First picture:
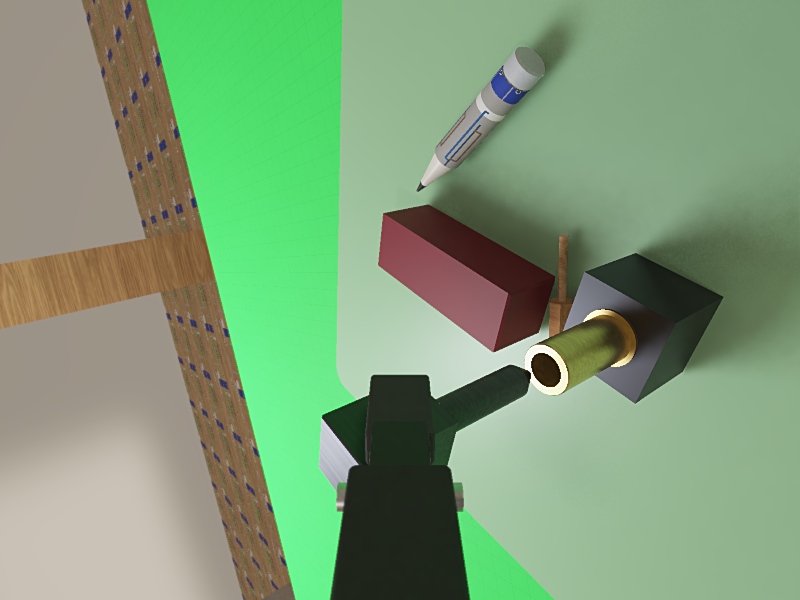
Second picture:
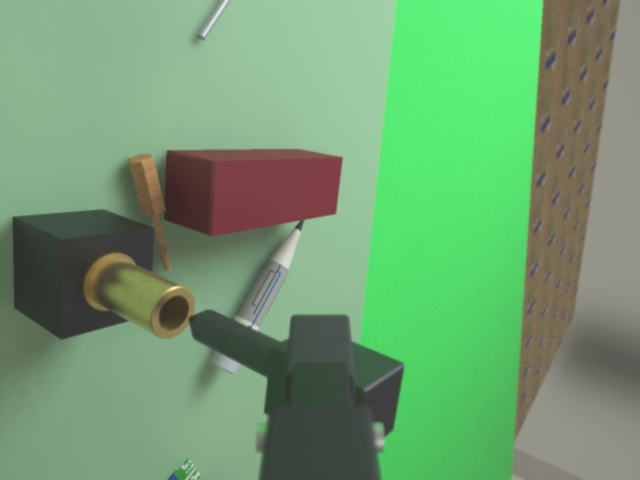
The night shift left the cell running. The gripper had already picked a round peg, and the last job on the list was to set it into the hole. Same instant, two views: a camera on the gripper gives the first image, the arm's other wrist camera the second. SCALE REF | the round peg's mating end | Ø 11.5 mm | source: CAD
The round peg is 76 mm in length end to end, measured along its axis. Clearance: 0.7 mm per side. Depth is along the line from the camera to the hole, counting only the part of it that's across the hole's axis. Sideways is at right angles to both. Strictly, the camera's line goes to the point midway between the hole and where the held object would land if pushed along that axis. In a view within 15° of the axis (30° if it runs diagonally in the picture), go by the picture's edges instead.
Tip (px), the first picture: [528, 374]
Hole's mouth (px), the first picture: [545, 370]
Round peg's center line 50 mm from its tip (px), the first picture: [415, 430]
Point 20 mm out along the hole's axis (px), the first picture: [506, 389]
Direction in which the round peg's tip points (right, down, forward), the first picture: [0.79, -0.25, 0.56]
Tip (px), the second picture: [191, 319]
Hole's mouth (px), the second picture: [174, 313]
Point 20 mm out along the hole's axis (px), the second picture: [213, 332]
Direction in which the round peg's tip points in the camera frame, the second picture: [-0.79, -0.24, 0.56]
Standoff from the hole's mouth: 7.3 mm
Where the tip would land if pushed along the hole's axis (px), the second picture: [177, 312]
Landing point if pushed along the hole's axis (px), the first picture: [542, 367]
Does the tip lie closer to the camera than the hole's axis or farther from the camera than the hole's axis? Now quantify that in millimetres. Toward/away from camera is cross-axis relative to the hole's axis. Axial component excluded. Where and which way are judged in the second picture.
Farther, 1.4 mm
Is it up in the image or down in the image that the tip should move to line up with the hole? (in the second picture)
Down
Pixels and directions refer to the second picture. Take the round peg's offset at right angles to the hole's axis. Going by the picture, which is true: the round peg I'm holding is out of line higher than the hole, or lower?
higher
